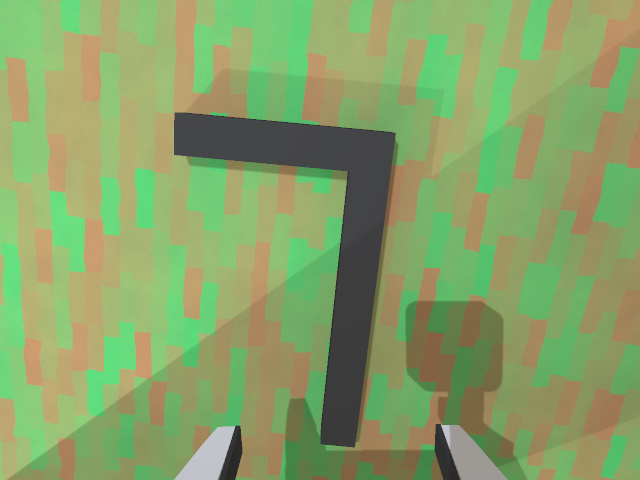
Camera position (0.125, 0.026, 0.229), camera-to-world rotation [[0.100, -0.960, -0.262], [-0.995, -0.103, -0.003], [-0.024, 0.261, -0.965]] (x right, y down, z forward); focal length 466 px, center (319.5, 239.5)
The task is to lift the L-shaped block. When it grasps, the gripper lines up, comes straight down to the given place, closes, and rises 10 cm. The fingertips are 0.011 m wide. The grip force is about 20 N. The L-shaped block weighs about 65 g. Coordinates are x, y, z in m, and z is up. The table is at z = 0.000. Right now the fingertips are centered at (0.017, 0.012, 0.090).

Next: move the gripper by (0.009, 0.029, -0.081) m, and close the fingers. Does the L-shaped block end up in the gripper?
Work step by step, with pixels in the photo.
Open fingertips: (215, 311) and (346, 309)
Their height above the table: 0.009 m
Way in: a finger hits the L-shaped block at (350, 323).
Answer: No

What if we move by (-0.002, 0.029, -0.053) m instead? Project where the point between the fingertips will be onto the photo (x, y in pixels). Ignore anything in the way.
(272, 356)

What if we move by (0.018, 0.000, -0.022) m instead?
(342, 359)

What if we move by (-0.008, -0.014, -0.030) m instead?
(367, 409)
